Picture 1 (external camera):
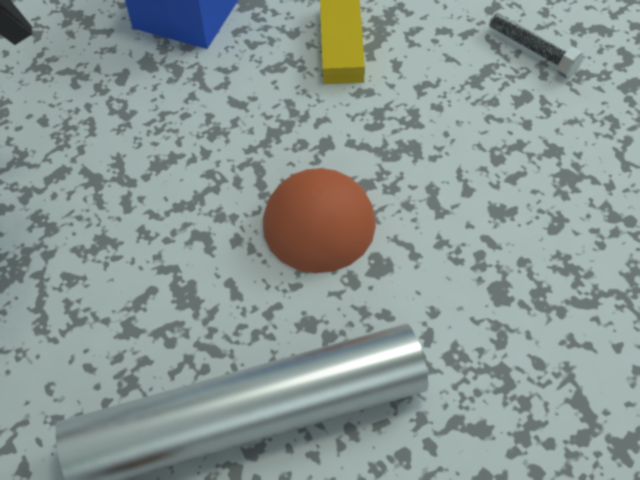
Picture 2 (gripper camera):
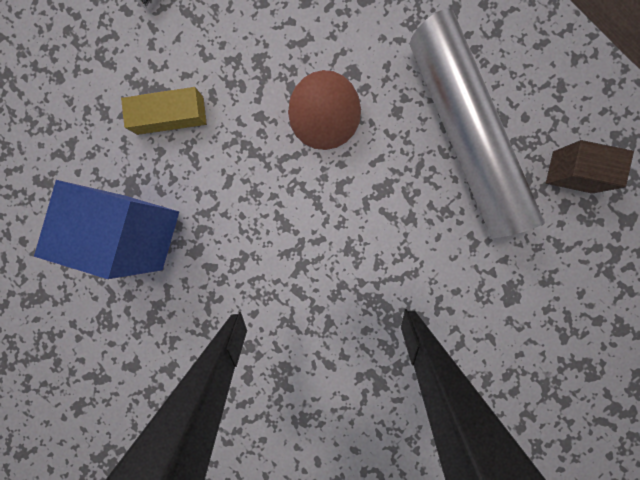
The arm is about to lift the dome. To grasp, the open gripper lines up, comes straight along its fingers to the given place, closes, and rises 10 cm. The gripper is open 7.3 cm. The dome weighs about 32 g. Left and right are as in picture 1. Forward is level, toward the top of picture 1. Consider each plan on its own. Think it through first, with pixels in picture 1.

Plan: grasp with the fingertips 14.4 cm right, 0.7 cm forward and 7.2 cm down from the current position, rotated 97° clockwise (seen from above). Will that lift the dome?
Open fingertips: (256, 168) and (393, 187)
Their height above the table: 1.5 cm
Way in: clear.
The fingers overlap it by 0.6 cm from their tips.
They meet a corner or a slope.
That's too steep for friction to hold.
Answer: No

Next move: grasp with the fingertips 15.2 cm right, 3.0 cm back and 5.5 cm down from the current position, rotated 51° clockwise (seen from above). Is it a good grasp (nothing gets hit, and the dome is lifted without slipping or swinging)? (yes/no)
Open fingertips: (278, 255) and (400, 180)
Their height above the table: 3.3 cm
Way in: clear.
Between the pads: nothing. They close 0.4 cm to the side of it.
Answer: no
